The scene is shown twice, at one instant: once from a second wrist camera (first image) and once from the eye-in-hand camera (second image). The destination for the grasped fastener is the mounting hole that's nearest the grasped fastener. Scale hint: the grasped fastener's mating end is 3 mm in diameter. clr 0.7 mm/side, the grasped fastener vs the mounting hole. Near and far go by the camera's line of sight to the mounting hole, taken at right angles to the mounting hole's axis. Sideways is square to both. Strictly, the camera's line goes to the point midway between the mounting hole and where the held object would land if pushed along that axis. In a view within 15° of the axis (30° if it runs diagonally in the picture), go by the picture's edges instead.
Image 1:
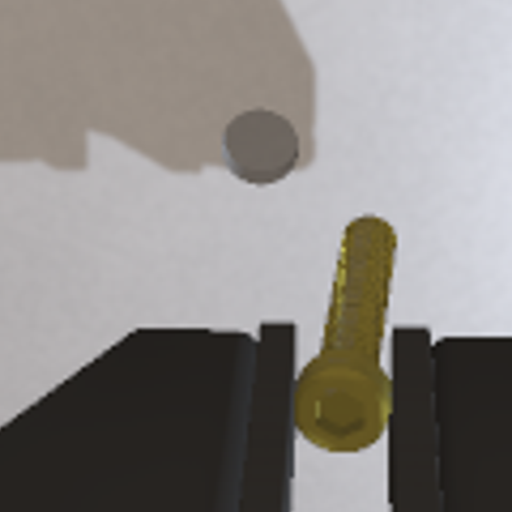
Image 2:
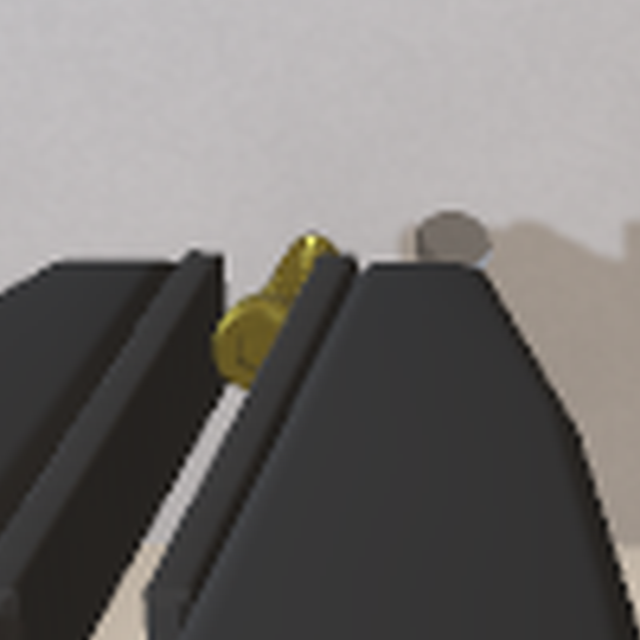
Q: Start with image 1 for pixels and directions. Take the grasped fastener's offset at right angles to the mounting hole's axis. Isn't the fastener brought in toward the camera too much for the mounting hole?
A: No
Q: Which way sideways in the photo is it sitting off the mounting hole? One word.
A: right
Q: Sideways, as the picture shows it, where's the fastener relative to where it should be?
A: Too far right
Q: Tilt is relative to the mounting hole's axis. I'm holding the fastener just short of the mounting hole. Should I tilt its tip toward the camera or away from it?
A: Away from the camera.
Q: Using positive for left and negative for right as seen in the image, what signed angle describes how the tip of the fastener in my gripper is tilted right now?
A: -3.9°
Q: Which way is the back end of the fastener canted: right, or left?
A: It's canted left.
